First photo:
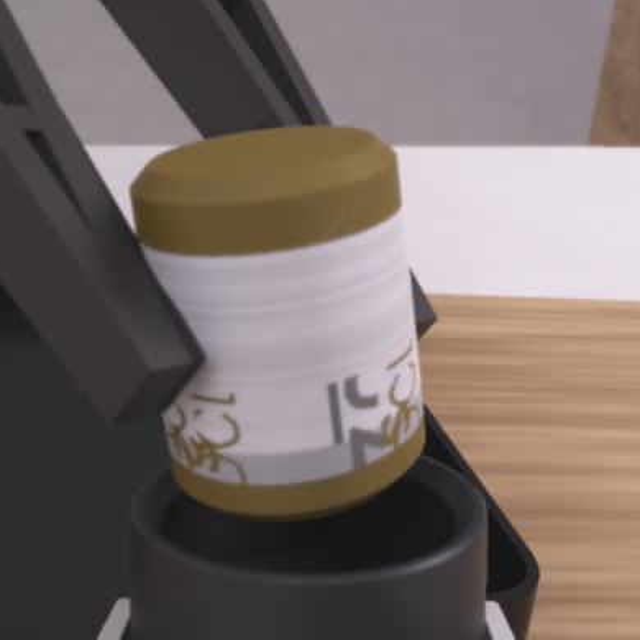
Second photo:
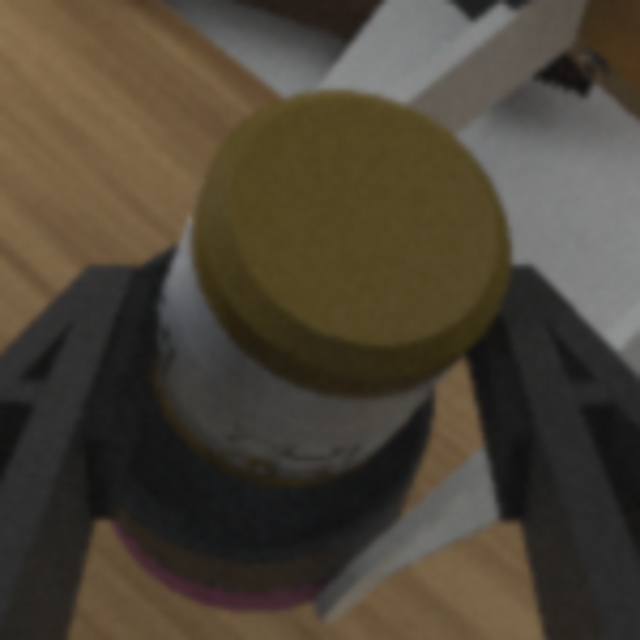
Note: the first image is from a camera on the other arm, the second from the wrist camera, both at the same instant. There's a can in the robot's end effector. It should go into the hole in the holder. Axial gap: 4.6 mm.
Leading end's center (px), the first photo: (300, 459)
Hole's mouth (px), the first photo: (309, 495)
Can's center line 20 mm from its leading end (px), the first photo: (278, 280)
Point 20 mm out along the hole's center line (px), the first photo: (312, 311)
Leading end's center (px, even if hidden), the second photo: (275, 366)
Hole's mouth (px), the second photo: (255, 386)
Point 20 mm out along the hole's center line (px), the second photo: (257, 309)
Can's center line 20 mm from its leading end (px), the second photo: (324, 285)
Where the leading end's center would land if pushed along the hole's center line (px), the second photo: (274, 382)
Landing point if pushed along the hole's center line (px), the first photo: (300, 502)
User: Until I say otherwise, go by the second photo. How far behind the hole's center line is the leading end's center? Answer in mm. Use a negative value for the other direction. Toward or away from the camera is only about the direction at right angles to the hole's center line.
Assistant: 0.5
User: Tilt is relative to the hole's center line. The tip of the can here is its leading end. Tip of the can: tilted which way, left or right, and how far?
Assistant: 11° to the left
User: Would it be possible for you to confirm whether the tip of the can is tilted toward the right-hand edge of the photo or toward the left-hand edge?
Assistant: It is tilted toward the left-hand edge.
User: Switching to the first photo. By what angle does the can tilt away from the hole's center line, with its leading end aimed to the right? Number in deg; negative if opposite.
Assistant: 7
